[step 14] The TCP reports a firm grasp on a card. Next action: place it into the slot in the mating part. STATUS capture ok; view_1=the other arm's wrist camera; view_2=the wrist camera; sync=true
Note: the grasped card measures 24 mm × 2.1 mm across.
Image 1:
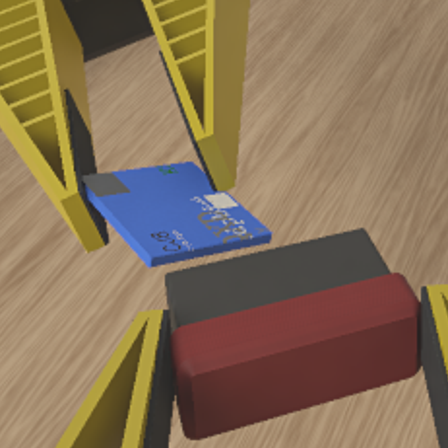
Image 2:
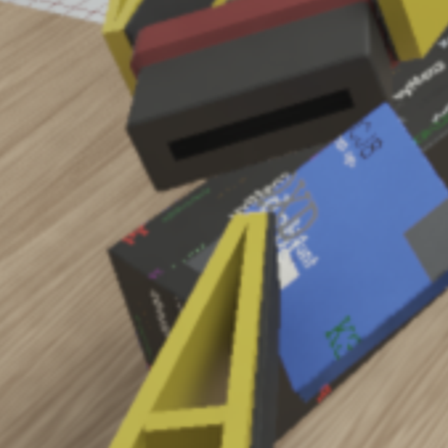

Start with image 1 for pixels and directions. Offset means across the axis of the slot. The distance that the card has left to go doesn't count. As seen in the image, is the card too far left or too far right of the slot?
Too far left

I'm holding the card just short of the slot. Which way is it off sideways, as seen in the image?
Left.

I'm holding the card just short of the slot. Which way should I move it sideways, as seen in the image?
Right.

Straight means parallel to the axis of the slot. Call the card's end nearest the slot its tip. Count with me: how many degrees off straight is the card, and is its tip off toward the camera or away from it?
4 degrees, away from the camera.

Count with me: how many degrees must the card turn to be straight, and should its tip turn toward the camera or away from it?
4 degrees, toward the camera.

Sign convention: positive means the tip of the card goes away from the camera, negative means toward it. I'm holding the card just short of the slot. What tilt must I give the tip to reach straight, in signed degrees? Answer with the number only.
-4

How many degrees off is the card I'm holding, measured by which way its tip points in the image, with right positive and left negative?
17°

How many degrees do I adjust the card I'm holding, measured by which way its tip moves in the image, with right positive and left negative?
-17°
